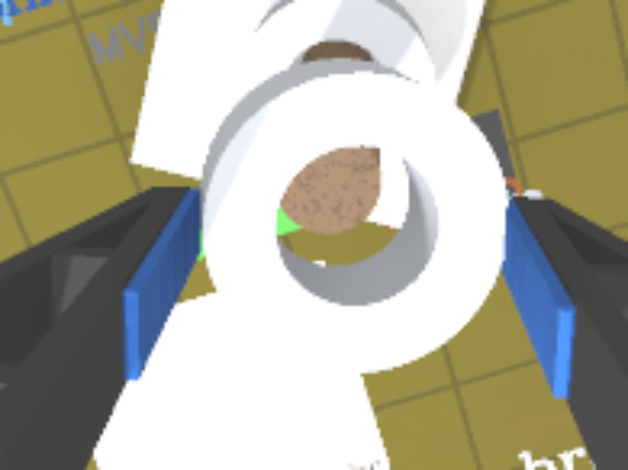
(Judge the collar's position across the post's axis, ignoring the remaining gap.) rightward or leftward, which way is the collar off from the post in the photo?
rightward

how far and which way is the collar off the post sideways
1 mm right

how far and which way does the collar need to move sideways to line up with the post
1 mm left

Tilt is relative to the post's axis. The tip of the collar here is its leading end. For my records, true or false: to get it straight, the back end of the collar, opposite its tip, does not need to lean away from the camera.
False

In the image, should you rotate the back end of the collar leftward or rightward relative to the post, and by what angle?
Leftward, 8.7°

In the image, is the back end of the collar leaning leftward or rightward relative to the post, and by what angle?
Rightward, 8.7°
